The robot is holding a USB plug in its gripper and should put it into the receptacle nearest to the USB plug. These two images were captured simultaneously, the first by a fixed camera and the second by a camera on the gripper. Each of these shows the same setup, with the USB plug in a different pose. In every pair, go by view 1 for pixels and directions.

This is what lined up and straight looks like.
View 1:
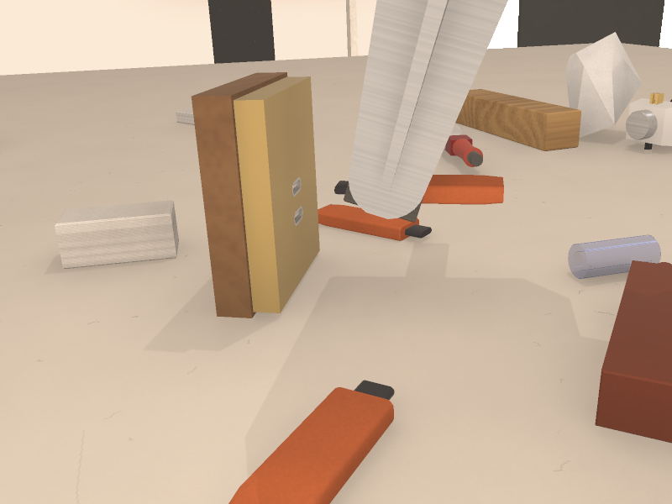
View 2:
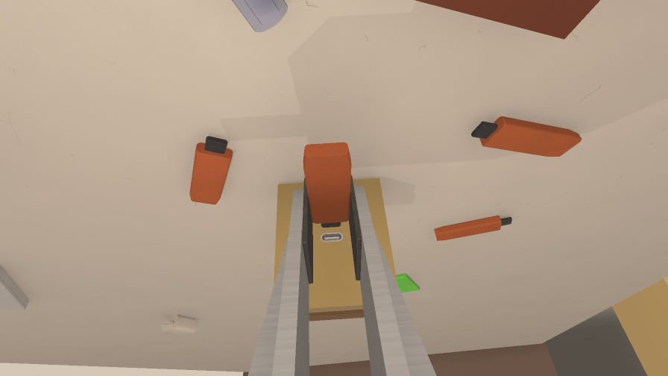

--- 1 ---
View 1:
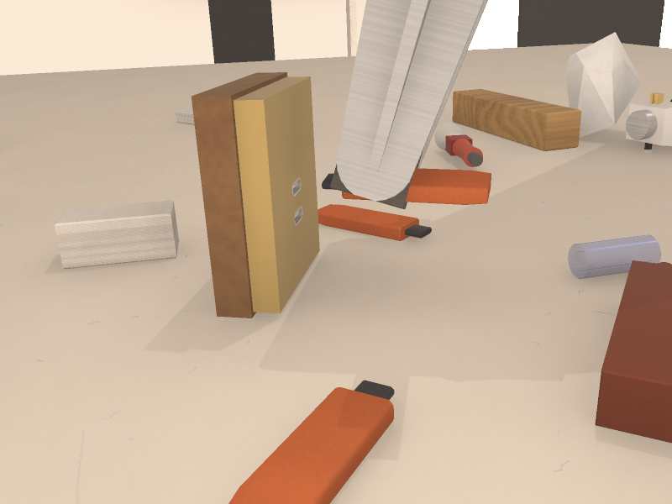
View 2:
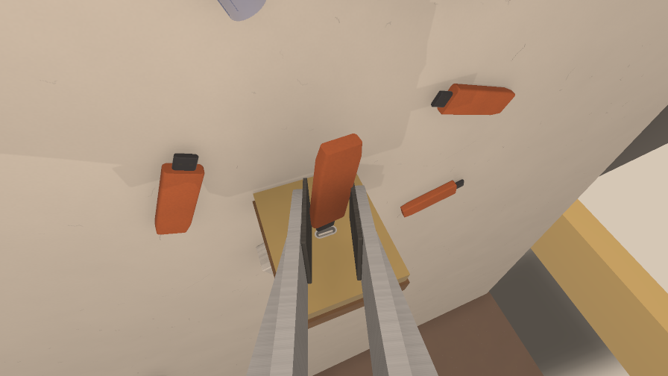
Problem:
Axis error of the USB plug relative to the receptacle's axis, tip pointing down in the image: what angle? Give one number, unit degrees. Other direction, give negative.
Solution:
-2
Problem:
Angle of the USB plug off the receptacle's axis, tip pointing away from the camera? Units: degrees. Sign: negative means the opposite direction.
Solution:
5
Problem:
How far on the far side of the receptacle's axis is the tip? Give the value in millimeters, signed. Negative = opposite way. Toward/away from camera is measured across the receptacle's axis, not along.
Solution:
0.7
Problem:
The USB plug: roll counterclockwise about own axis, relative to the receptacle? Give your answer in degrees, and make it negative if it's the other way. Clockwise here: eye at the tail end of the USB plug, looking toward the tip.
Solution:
8
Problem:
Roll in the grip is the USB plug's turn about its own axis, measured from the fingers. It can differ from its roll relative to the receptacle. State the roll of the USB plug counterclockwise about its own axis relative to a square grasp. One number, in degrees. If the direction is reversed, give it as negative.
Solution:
26

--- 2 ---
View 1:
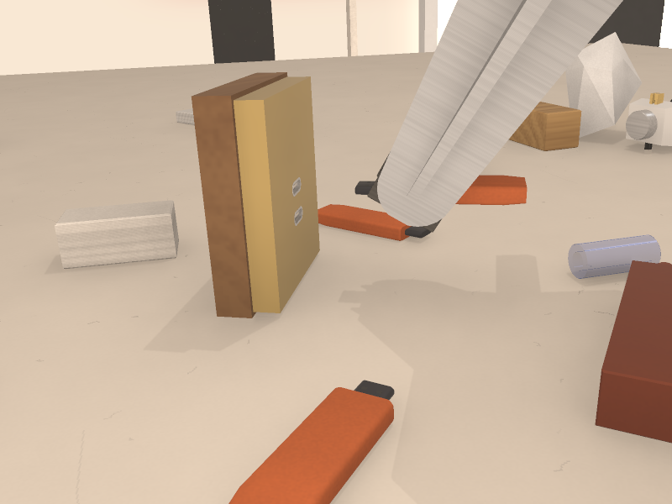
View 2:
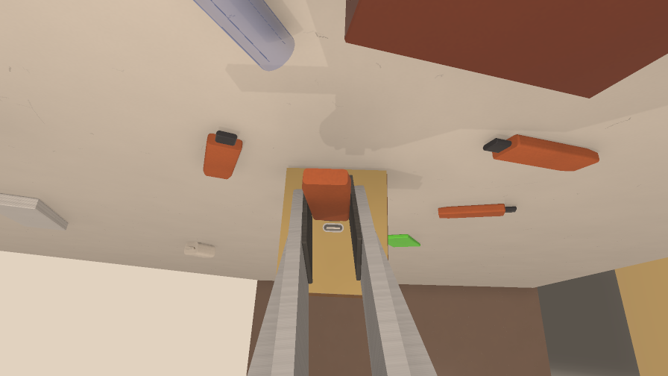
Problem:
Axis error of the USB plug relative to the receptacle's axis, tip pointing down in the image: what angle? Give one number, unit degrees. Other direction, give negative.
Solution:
0
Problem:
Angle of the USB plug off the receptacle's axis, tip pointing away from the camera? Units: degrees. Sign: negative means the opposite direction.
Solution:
0
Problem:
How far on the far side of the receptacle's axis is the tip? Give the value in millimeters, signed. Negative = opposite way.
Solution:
0.0
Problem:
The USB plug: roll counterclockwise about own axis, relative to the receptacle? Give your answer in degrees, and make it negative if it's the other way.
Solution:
0
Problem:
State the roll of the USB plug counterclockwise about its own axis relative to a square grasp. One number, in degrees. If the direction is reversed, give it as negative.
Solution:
-6
